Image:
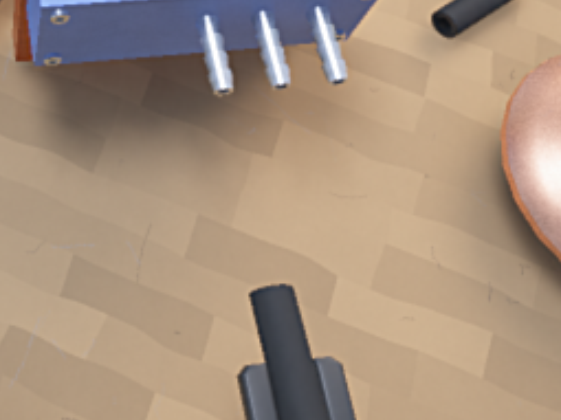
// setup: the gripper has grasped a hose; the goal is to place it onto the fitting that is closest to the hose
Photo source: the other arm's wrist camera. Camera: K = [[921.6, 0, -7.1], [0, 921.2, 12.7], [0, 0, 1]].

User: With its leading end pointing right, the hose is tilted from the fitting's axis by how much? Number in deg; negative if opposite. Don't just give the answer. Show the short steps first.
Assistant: Leading end at (270, 290)
30 mm back along its center line: (302, 413)
If it were straight, that would be at (300, 414)
The difference has a component of 1.7 px right
At about 4.21 px/mm, that's 1.7 / 4.21 = 0.4 mm
Its rear end leans asin(0.4 / 30) = 1° that way, so its leading end points left
Answer: -1
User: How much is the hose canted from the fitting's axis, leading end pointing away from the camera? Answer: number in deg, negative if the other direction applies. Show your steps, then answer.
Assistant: If it were straight, the hose would be seen about 80° from end-on
It's seen about 77° from end-on
Its rear end leans 80 - 77 = 3° toward the camera, so its leading end points away from the camera
Answer: 3
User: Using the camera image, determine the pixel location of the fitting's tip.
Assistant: (223, 91)
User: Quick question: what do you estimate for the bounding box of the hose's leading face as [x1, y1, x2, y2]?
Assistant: [248, 283, 293, 296]
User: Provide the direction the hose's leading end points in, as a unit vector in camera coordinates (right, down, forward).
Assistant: [-0.10, -0.85, 0.52]
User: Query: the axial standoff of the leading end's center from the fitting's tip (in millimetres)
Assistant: 56.2 mm
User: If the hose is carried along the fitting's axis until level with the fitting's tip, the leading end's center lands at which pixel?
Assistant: (224, 93)
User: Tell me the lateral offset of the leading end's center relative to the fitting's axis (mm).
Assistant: 1.7 mm
